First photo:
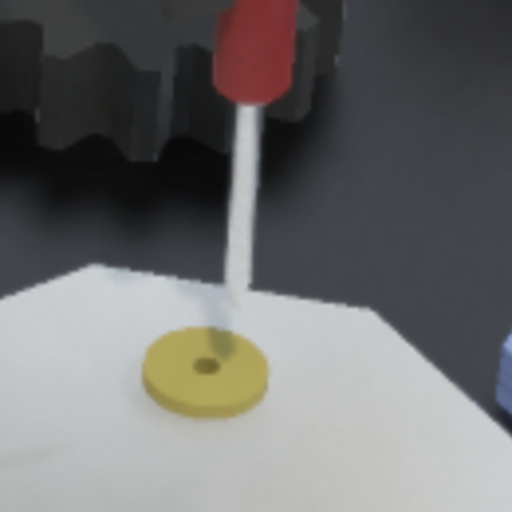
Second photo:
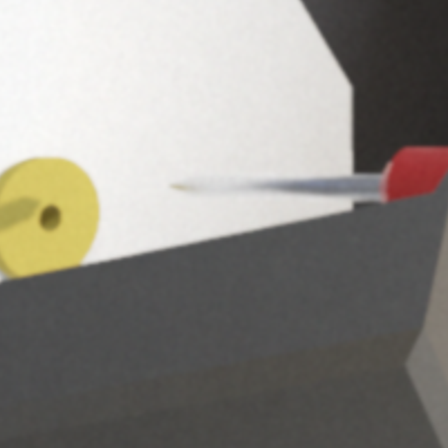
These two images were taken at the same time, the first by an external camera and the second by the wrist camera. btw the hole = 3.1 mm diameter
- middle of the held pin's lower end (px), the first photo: x=235, y=308
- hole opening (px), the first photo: x=205, y=366
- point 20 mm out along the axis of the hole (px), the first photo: x=219, y=222
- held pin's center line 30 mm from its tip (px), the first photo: x=251, y=86
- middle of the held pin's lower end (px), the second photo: x=169, y=185
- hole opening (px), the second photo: x=50, y=218
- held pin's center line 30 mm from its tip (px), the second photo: x=398, y=188
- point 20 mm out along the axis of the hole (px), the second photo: x=189, y=217
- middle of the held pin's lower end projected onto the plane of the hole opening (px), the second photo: x=86, y=186
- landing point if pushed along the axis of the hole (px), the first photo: x=226, y=397

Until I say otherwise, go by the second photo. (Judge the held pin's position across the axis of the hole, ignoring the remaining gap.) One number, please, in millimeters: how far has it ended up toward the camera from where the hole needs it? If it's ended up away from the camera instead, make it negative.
-4.7 mm

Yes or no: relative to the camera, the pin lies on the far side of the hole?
Yes

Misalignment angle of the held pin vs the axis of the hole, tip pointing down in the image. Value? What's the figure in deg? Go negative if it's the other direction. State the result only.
-1

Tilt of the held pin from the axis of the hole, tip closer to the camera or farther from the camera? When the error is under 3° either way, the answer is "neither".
neither

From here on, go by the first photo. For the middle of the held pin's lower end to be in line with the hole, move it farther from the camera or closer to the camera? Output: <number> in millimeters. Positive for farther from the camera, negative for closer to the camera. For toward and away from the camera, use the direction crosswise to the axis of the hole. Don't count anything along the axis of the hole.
5.2
